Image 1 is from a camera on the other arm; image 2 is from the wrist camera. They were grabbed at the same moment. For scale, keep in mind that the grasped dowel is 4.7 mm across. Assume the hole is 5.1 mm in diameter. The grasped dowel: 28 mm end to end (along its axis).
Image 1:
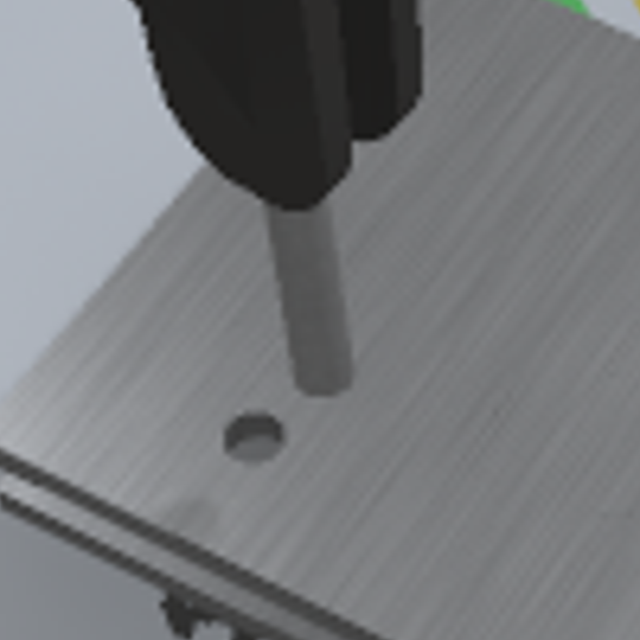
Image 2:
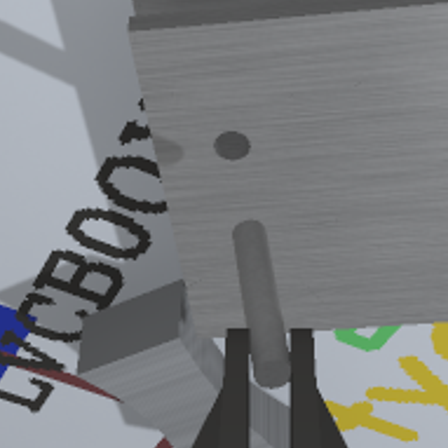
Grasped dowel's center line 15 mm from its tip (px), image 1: (300, 222)
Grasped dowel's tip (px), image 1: (324, 375)
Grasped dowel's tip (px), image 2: (249, 233)
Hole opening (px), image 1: (254, 437)
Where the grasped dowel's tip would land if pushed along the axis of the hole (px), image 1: (337, 456)
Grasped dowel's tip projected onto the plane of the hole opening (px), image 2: (250, 181)
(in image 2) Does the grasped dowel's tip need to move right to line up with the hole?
No
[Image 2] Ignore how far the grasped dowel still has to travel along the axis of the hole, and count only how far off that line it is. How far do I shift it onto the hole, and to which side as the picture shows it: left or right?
3 mm to the left
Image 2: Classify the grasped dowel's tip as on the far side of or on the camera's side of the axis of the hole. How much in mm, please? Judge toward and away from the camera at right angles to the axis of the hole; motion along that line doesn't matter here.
Far side, 6 mm
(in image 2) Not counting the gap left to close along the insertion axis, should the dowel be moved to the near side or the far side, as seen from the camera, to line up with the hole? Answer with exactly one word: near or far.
near
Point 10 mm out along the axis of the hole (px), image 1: (238, 361)
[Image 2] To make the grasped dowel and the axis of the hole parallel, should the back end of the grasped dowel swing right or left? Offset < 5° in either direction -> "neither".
Left
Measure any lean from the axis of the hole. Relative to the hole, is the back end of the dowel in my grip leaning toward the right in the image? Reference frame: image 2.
Yes
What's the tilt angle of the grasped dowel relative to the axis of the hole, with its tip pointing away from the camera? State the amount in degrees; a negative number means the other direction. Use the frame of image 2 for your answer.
7
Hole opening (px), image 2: (232, 145)
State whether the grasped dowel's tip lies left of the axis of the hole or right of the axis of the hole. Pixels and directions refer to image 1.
Right
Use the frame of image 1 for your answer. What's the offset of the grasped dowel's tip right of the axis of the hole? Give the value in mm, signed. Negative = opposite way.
6
